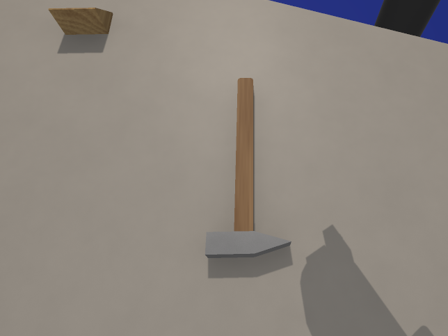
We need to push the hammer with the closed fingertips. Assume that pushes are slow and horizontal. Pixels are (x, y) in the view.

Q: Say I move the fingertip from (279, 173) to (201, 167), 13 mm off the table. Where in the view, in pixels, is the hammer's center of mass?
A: (241, 230)

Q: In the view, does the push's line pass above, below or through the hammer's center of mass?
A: Above it

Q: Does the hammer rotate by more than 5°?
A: Yes.
